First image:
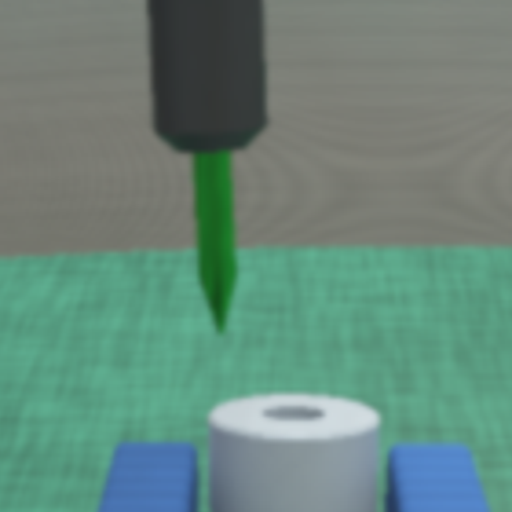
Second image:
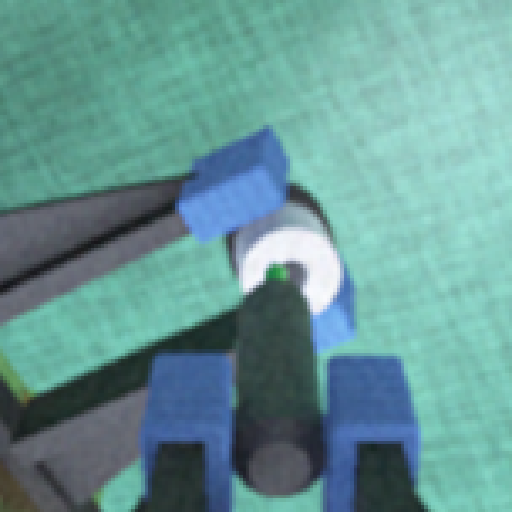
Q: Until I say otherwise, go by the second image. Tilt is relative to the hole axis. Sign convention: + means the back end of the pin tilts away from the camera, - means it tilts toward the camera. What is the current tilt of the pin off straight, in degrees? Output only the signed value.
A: -2
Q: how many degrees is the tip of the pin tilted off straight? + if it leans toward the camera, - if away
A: -2°
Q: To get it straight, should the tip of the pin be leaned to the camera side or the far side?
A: Lean it 2° to the camera side.
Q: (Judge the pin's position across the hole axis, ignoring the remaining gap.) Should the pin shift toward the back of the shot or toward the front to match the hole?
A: Toward the back
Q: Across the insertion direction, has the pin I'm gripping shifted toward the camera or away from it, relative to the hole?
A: It has shifted toward the camera.
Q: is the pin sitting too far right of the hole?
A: no
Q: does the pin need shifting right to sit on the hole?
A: yes
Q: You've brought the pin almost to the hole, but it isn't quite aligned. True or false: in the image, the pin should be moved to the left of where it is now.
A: False
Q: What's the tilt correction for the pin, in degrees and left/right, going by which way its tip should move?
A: 6° left
